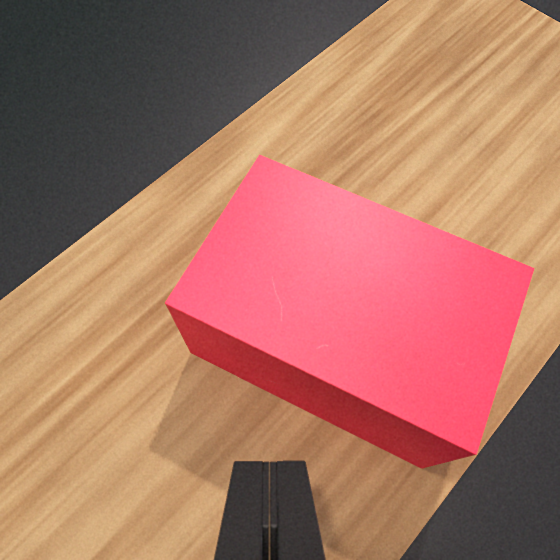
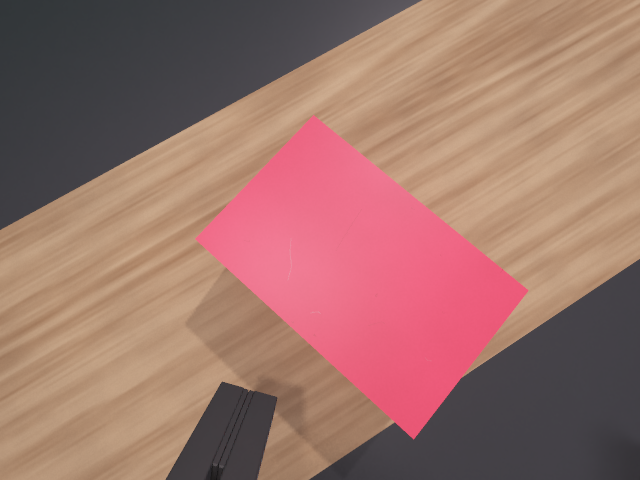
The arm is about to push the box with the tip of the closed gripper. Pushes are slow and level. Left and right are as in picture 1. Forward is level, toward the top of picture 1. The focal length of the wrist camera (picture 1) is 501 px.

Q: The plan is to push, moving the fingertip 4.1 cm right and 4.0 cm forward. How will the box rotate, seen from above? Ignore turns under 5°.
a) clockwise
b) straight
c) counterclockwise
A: c

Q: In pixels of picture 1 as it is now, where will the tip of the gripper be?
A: (385, 360)

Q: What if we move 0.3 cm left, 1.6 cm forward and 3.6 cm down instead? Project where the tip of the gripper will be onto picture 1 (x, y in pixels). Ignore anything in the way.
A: (263, 442)

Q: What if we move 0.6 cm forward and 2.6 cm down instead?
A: (270, 467)

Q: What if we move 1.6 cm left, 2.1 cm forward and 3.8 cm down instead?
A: (231, 430)

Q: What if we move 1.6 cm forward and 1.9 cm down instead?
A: (270, 436)

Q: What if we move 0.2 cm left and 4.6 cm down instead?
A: (265, 486)

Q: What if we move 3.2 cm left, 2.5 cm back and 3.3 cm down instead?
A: (182, 557)

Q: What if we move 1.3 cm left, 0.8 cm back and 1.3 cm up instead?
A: (226, 506)
